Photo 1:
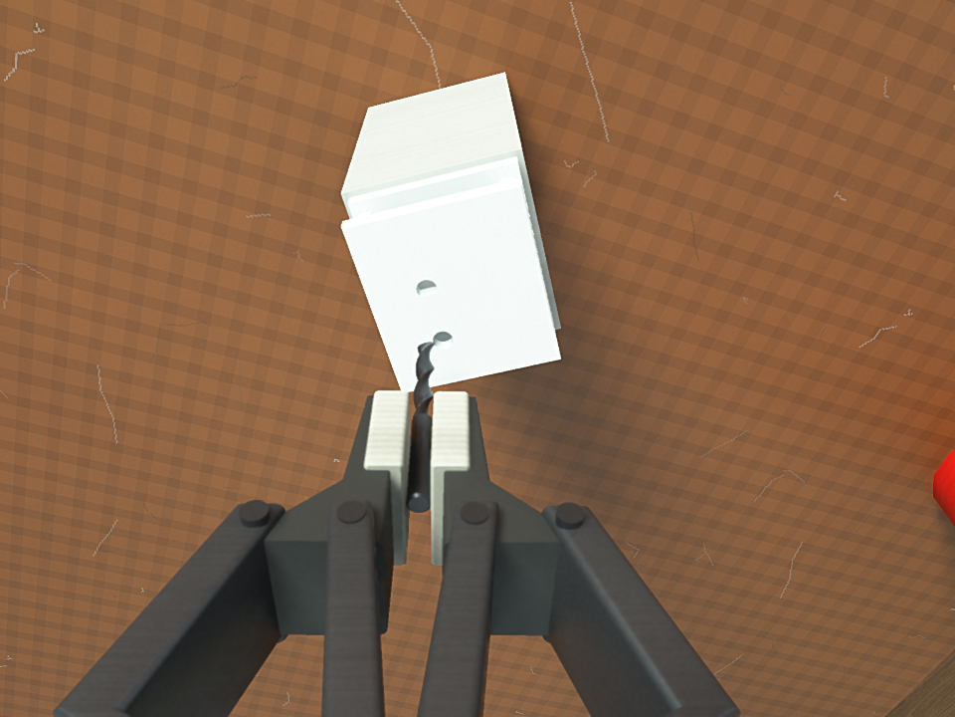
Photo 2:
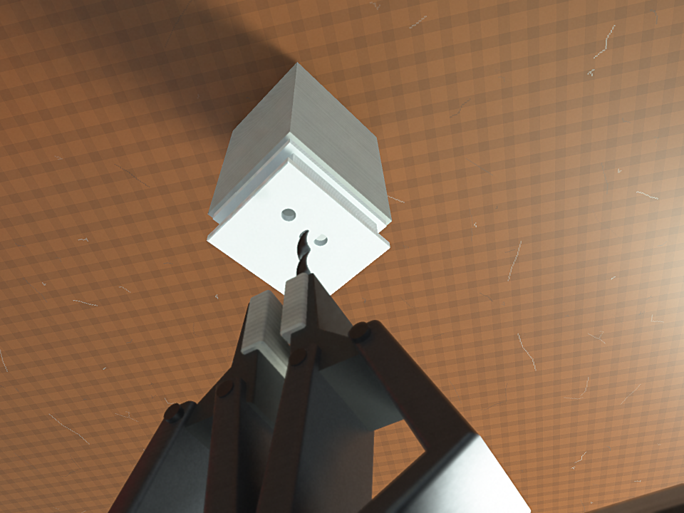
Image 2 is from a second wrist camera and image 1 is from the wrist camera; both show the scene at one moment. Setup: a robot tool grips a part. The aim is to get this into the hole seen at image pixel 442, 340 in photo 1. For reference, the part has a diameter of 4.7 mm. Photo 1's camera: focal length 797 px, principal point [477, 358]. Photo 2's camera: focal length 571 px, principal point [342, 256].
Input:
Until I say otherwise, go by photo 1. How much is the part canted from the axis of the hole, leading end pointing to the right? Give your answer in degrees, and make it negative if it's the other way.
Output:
-0.3
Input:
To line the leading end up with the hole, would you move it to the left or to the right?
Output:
Right
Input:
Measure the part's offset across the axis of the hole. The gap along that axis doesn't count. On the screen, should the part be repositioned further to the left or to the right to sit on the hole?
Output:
It should be repositioned further to the right.
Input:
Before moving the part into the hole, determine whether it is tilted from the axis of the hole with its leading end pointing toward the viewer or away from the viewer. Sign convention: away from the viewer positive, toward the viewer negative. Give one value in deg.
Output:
2.7
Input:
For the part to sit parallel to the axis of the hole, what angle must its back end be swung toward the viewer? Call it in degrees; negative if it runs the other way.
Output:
-2.7
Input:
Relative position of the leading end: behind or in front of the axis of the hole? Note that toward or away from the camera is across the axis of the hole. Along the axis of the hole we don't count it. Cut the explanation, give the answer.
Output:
In front
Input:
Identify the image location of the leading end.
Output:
[426, 346]
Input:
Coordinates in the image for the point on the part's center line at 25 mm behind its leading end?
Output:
[423, 402]
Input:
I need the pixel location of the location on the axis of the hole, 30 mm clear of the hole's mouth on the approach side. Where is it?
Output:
[441, 410]
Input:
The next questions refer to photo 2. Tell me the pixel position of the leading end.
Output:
[304, 234]
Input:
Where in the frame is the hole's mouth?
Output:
[288, 215]
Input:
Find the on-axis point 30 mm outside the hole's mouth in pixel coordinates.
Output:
[283, 267]
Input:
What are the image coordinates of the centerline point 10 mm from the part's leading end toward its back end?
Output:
[303, 252]
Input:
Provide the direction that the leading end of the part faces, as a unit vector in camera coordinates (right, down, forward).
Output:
[-0.05, -0.63, 0.78]
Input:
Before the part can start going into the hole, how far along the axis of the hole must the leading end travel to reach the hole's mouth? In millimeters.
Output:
10 mm
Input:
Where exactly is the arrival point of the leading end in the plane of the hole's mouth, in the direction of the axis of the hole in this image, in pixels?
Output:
[304, 218]
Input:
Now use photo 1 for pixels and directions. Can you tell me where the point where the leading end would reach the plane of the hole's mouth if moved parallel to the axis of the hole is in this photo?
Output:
[427, 325]
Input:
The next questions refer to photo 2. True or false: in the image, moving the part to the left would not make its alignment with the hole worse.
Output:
True
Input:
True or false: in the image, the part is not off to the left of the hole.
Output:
True
